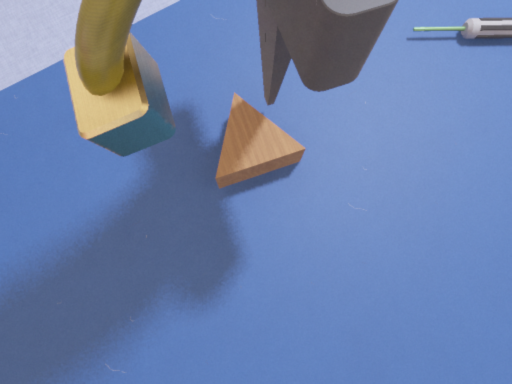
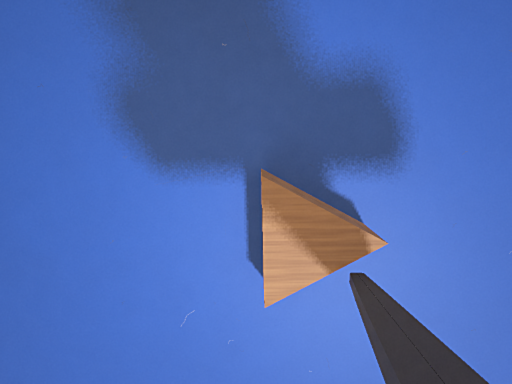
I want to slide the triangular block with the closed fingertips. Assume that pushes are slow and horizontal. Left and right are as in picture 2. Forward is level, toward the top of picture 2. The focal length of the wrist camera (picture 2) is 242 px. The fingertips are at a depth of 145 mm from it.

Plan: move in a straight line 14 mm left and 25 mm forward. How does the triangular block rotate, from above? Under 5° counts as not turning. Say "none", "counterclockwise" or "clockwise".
counterclockwise

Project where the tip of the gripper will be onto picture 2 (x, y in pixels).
(335, 237)

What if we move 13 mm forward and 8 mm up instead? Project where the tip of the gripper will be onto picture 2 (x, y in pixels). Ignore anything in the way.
(363, 263)

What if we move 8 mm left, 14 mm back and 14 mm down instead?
(332, 282)

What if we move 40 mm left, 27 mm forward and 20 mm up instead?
(295, 249)

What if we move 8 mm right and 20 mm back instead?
(365, 305)
